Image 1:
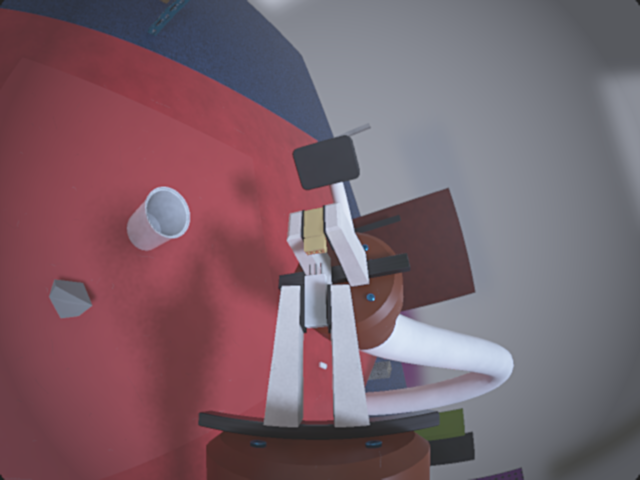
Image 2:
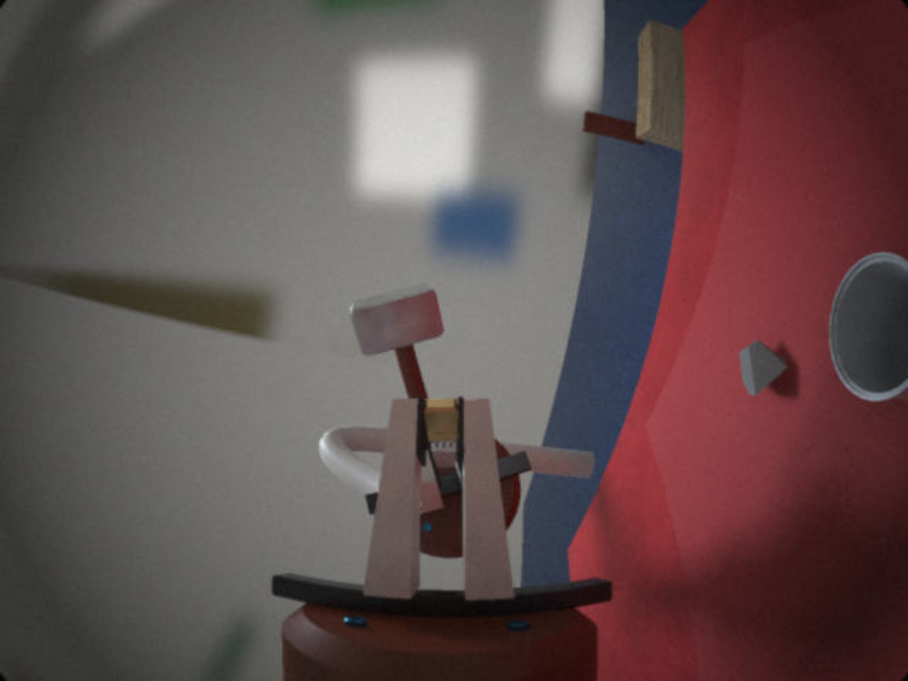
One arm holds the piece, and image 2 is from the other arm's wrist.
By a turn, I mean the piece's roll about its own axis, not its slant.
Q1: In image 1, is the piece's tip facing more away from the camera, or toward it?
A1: away
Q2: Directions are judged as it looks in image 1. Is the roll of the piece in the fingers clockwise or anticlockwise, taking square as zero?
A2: anticlockwise
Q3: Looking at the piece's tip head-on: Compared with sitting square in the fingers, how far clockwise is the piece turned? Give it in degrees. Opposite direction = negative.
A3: 14.2
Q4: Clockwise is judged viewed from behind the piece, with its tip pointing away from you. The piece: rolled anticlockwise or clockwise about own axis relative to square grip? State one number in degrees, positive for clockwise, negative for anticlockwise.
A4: -14.2
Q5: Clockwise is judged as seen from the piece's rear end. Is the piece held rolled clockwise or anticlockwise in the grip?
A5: anticlockwise
